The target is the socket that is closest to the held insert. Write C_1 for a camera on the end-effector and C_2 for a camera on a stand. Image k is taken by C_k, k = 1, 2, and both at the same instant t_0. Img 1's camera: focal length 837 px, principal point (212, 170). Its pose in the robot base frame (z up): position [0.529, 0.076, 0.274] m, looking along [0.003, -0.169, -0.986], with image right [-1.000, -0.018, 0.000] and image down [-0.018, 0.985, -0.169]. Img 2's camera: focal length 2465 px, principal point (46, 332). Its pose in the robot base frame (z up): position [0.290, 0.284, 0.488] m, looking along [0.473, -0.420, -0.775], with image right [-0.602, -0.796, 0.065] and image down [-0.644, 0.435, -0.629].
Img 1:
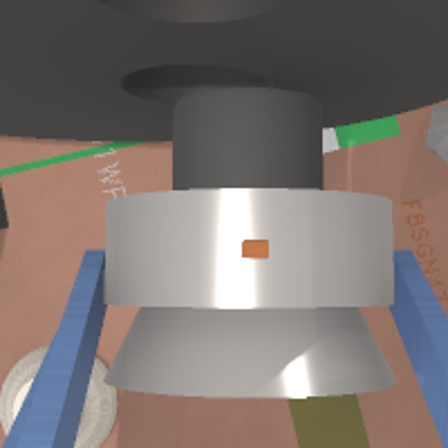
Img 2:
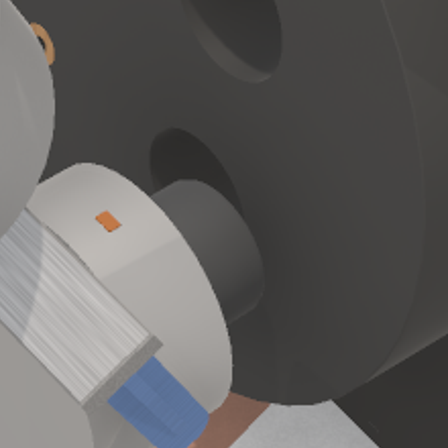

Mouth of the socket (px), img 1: (196, 86)
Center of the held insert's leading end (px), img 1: (247, 103)
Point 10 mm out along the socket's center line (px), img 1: (195, 134)
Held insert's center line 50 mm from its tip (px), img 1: (248, 347)
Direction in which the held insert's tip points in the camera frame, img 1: [0.00, -0.99, 0.13]
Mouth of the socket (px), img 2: (196, 196)
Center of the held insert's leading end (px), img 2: (217, 243)
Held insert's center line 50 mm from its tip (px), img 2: (27, 357)
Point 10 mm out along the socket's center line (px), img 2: (159, 216)
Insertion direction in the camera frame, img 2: [0.80, -0.44, 0.42]
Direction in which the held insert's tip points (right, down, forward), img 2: [0.79, -0.47, 0.40]
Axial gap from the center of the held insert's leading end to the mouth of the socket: 2.6 mm
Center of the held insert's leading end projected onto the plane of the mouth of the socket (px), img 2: (227, 238)
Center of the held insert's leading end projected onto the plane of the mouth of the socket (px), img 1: (247, 91)

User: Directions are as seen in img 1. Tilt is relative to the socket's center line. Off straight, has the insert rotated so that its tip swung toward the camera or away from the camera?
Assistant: Toward the camera

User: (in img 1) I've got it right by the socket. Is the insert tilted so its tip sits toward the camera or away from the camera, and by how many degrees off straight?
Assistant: Tip toward the camera, 2°

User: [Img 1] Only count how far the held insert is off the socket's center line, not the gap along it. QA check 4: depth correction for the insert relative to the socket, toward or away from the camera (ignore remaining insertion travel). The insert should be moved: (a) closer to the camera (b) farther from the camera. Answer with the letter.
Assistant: a
